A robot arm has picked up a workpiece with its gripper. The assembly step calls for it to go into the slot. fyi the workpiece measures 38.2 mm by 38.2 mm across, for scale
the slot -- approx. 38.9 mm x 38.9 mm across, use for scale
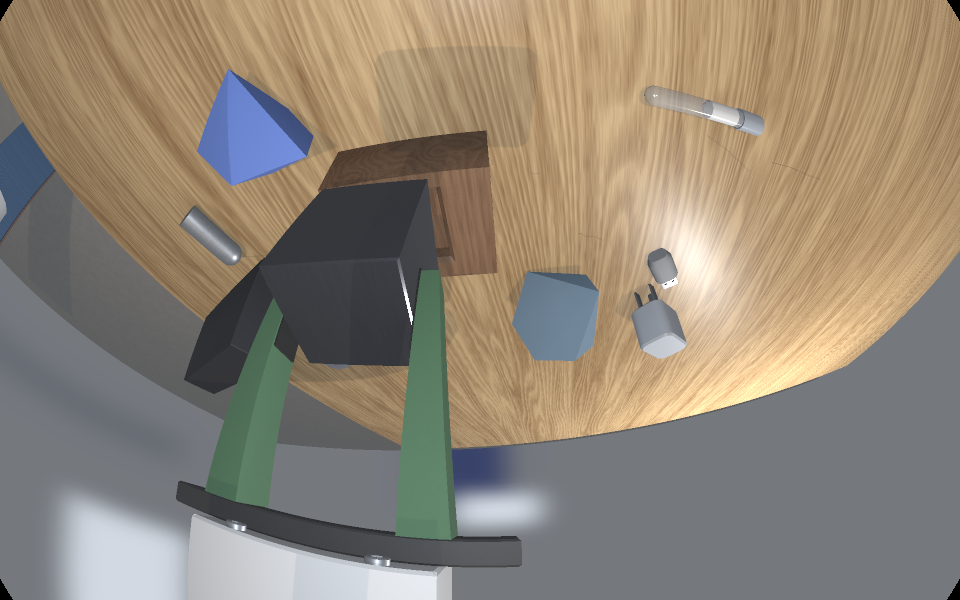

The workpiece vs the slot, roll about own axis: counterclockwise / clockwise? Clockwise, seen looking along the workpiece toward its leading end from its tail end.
clockwise
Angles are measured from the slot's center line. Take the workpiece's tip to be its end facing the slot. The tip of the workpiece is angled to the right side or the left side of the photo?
It is angled to the right side.
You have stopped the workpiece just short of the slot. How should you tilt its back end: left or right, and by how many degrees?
Right, 5.9°
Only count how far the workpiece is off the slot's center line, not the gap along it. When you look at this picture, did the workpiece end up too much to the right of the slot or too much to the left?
left
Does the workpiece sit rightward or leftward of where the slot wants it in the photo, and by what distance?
Leftward, 6.5 mm
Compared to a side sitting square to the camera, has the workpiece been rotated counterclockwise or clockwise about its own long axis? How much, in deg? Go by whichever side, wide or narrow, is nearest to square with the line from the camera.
counterclockwise, 32.6°
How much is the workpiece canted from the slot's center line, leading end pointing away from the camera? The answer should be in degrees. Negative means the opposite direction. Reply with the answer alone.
+11.7
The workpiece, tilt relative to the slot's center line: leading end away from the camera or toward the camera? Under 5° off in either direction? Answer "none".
away
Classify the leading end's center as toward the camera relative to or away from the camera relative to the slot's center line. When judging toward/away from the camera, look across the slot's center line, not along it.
toward
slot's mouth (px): (398, 232)
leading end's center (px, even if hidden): (382, 230)
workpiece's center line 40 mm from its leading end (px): (350, 304)
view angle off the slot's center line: 44.5°
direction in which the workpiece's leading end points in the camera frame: [0.01, -0.66, 0.75]
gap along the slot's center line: 14.6 mm
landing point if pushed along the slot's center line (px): (388, 205)
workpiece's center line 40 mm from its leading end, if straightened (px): (362, 325)
